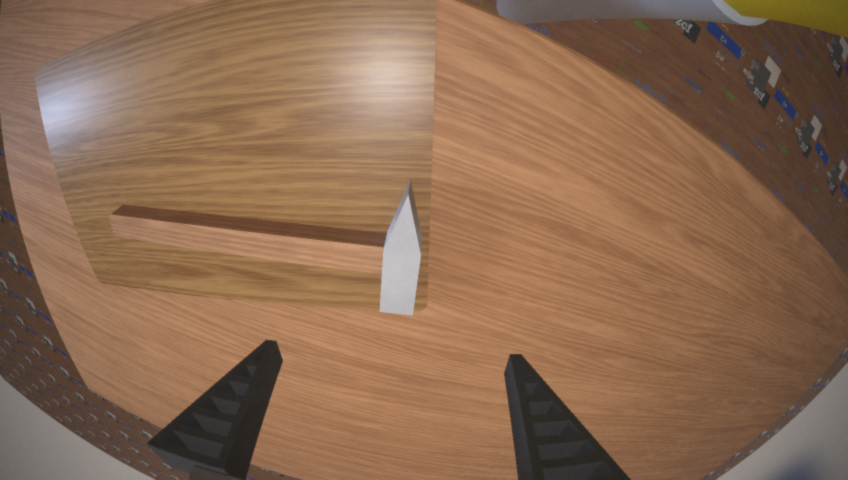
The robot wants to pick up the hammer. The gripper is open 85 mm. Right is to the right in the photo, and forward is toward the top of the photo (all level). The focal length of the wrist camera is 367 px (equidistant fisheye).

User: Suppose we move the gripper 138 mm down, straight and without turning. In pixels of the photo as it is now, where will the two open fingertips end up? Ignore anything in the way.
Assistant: [348, 196] and [473, 201]

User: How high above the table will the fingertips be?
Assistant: -17 mm

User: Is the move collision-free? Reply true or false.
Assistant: false
